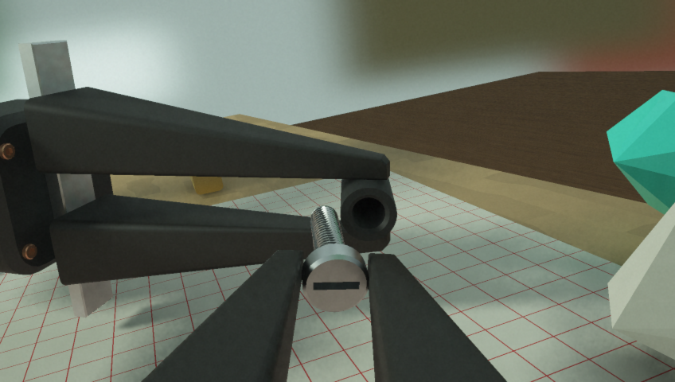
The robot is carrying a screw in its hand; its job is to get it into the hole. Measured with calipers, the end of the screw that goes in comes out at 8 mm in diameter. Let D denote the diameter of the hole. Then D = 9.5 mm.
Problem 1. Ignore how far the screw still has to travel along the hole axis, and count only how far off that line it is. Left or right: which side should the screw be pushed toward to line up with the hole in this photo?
right

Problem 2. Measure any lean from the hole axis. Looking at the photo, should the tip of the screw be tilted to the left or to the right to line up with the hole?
To the right.

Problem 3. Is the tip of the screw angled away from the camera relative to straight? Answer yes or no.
no
